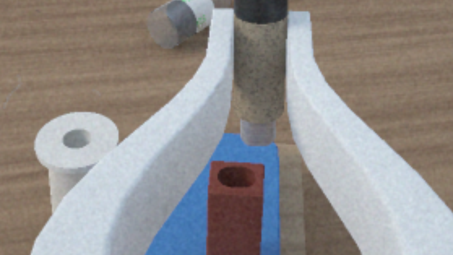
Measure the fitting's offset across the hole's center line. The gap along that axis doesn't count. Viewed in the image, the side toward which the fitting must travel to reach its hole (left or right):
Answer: Left
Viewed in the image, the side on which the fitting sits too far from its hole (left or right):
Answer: Right
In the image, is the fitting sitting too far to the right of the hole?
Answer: Yes
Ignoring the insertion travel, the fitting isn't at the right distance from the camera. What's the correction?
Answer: Move it farther from the camera.
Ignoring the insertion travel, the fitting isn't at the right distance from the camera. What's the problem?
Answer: It's too close to the camera.
